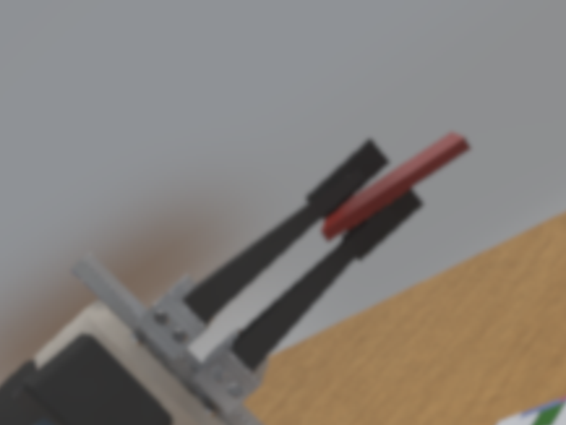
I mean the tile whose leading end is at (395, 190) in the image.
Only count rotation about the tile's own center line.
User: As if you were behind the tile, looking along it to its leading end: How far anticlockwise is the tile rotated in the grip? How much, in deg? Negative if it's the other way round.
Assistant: 8

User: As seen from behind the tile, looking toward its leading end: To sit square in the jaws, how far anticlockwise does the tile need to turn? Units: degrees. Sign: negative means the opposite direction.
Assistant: -8

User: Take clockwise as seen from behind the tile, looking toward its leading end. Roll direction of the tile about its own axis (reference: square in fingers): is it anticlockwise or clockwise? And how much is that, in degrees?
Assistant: 8° anticlockwise
